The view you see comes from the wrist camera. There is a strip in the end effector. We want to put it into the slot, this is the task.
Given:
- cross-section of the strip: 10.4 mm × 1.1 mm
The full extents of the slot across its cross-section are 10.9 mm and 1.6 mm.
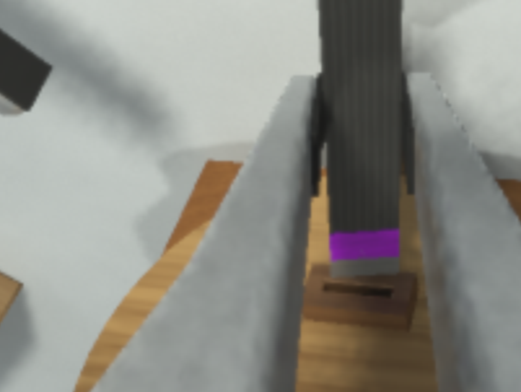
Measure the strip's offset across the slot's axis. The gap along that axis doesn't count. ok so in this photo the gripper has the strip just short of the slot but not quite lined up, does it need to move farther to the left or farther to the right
farther to the left
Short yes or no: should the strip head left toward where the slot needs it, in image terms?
Yes
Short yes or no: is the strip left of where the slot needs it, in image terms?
No
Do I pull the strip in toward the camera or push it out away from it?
Pull it in toward the camera, 1.6 mm.
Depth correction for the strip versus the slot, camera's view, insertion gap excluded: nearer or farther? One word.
nearer
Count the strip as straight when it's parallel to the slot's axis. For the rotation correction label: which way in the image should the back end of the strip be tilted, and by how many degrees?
Left, 10°
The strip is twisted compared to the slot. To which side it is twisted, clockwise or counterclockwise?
Counterclockwise
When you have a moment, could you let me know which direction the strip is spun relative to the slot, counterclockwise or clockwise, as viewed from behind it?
Counterclockwise
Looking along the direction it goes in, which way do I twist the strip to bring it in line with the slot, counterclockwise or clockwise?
Twist it 17° clockwise.
